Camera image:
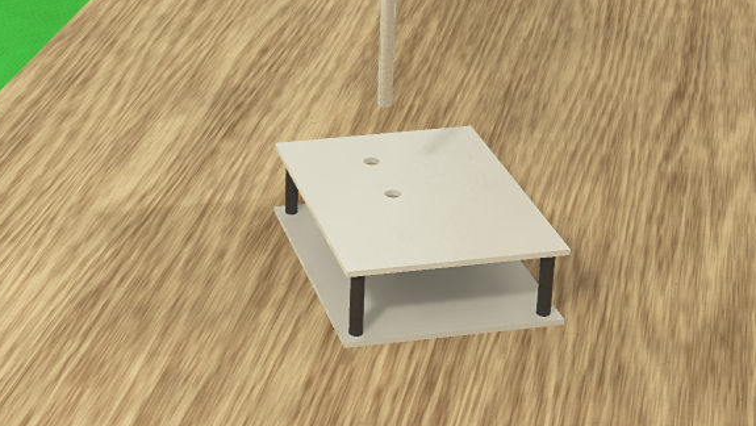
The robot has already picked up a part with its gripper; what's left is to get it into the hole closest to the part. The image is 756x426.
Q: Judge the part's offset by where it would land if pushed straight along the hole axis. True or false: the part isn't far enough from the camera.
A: True
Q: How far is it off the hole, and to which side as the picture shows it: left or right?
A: 4.3 mm to the left
